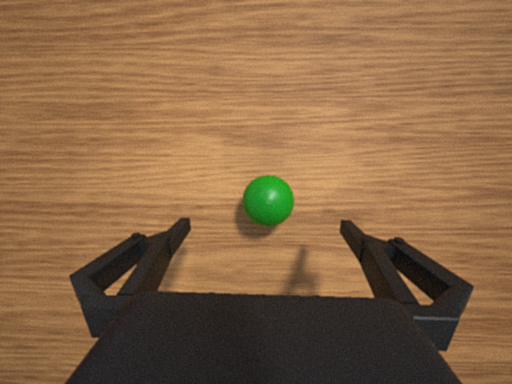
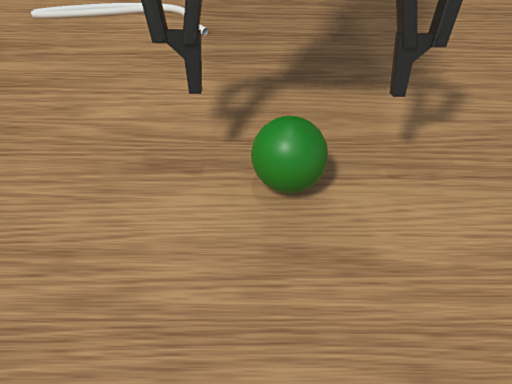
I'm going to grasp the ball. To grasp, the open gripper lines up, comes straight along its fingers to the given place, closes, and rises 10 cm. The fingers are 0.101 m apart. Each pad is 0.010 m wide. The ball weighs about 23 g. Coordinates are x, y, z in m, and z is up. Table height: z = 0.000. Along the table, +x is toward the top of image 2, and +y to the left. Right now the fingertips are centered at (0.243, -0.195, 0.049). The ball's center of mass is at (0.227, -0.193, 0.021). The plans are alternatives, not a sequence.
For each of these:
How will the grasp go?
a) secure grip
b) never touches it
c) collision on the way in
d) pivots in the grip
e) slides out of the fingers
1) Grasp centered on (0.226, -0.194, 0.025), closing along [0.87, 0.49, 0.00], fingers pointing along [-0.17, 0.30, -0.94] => a
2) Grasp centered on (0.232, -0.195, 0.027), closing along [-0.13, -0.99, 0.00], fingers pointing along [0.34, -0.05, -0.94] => a
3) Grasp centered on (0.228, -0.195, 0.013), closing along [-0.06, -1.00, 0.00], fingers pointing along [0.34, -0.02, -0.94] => a
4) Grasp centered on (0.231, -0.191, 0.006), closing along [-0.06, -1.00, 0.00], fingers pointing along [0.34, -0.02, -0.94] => a
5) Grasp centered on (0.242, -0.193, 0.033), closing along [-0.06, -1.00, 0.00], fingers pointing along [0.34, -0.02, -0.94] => e
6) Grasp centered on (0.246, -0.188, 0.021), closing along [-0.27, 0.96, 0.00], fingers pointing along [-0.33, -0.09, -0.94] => e
